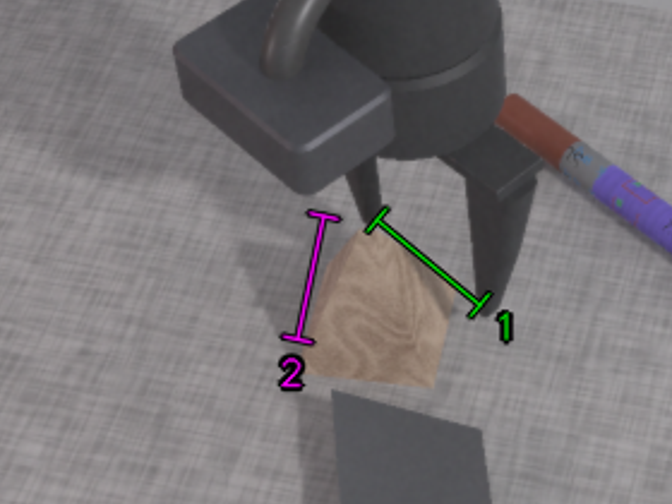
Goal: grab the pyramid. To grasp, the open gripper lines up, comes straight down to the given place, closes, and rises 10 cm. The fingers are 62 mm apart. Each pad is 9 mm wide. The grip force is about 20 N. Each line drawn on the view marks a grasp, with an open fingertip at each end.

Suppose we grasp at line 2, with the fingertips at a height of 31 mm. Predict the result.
The fingers miss it, and close on air.
